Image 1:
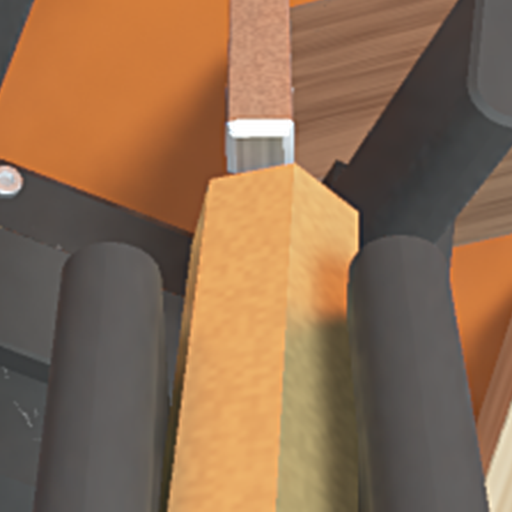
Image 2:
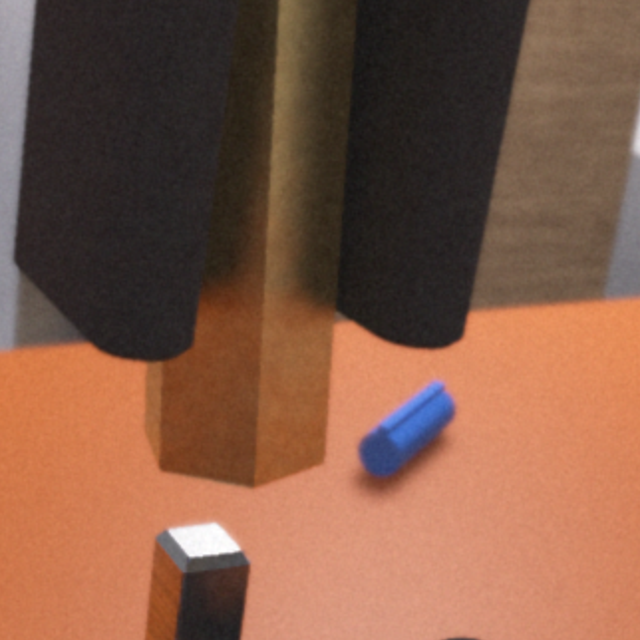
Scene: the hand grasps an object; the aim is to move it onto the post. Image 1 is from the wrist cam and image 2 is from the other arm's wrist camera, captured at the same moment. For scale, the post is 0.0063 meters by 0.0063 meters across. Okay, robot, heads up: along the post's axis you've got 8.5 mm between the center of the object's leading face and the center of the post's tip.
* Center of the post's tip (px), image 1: (260, 154)
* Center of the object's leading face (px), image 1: (274, 226)
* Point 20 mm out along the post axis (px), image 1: (260, 320)
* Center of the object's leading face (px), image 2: (232, 449)
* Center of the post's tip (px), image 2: (203, 540)
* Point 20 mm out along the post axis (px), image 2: (229, 314)
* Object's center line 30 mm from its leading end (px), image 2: (249, 81)
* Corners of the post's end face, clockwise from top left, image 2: (162, 528), (218, 522), (245, 551), (187, 559)
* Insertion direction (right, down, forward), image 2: [-0.09, 0.95, 0.29]
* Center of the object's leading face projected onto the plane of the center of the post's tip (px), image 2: (220, 542)
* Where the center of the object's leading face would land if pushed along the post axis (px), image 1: (273, 160)
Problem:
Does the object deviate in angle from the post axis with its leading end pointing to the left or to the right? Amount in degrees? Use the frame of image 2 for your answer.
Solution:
Right, 3.8°
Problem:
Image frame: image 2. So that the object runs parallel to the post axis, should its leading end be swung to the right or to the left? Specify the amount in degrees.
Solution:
Left, 3.8°
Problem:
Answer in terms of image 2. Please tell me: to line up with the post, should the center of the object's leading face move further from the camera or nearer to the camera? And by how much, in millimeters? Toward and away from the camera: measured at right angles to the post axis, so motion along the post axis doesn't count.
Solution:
Further, 0.1 mm
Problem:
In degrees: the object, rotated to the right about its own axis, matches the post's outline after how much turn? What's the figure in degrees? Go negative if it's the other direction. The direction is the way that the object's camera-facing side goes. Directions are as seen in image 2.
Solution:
13.8
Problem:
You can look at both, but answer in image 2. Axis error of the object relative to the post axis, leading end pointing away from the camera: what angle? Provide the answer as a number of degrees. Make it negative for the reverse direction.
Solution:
0.0
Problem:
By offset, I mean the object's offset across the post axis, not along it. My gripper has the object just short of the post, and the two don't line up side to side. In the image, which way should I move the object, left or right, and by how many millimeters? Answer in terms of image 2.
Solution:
Left, 1.5 mm
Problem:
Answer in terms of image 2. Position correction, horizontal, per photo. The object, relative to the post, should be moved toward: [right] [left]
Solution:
Left
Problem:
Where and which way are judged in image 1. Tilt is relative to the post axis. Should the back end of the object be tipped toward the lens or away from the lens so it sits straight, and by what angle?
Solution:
Away from the lens, 1.8°
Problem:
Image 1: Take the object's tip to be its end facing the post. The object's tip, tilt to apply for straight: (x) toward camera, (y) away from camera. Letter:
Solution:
x
